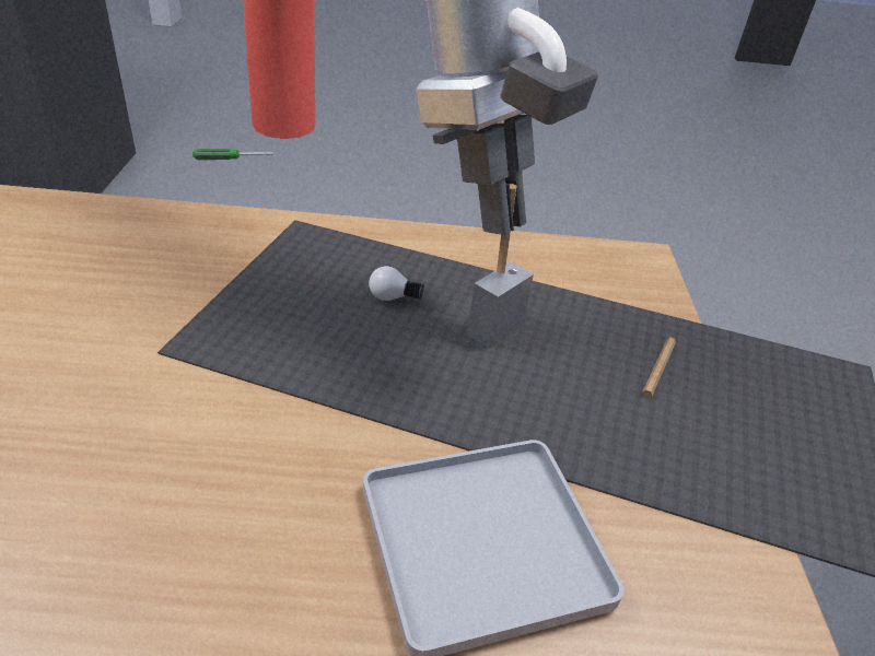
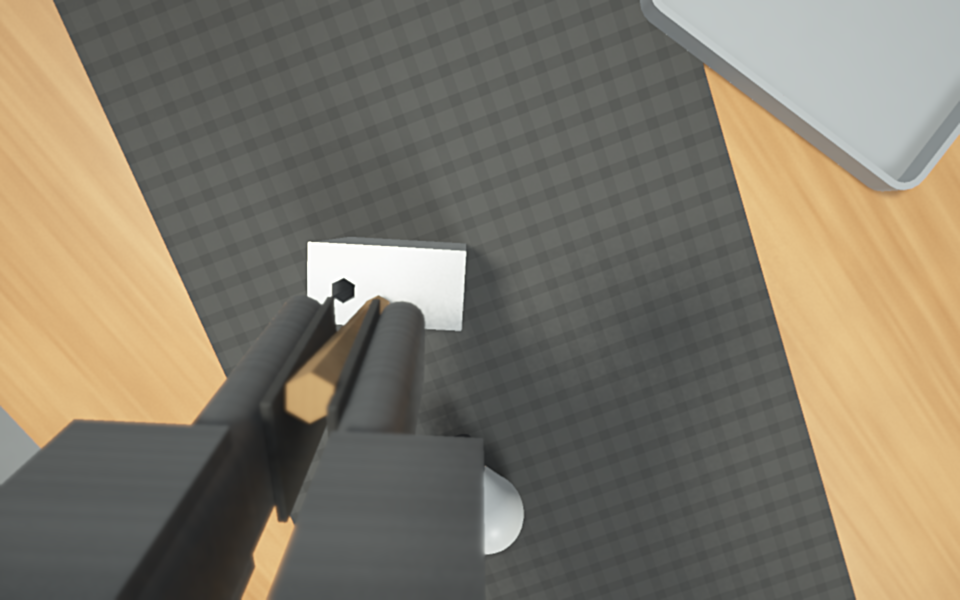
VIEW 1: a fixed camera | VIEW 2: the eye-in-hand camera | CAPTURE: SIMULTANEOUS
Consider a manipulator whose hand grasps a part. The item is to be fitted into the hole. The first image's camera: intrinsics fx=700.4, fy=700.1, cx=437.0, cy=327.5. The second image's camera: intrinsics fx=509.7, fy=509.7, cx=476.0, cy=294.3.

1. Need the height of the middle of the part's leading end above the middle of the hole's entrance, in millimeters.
3 mm
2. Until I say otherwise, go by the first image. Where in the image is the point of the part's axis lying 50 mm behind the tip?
(508, 216)
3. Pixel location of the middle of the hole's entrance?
(512, 271)
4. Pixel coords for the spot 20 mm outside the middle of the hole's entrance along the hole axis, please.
(516, 250)
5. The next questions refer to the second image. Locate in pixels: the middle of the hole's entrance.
(343, 290)
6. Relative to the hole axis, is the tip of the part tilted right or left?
Left
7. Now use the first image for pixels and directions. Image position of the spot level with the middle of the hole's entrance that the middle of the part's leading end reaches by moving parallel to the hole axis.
(500, 274)
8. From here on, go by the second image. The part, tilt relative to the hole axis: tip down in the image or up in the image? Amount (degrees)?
0°
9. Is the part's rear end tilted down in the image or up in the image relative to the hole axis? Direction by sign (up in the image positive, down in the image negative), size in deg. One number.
0
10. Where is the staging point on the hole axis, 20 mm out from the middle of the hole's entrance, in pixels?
(324, 301)
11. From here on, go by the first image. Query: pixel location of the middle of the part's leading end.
(500, 271)
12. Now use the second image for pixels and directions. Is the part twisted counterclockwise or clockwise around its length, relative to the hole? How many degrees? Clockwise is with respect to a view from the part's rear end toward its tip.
0°
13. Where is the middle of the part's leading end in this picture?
(377, 307)
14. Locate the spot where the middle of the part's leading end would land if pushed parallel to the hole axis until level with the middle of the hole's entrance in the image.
(379, 305)
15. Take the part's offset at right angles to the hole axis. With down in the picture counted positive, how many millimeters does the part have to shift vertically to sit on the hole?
-4 mm
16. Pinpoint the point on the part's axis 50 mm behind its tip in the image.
(343, 353)
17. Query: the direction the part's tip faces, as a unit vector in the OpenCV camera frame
[-0.06, -0.15, 0.99]
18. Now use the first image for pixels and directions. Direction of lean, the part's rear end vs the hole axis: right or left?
Left
